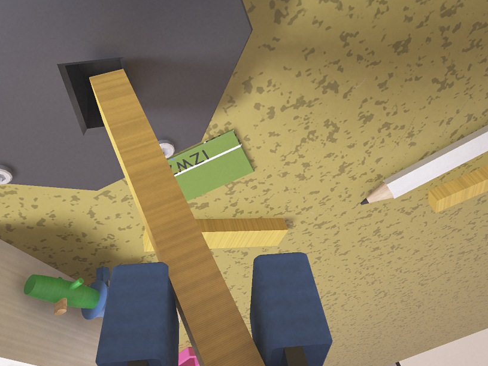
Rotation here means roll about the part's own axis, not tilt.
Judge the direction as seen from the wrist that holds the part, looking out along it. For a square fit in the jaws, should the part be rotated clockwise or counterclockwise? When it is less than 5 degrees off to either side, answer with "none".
none
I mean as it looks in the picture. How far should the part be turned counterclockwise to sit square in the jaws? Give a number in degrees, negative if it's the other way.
3.2
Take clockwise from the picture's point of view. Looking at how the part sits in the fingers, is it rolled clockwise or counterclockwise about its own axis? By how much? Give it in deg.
clockwise, 3.2 degrees
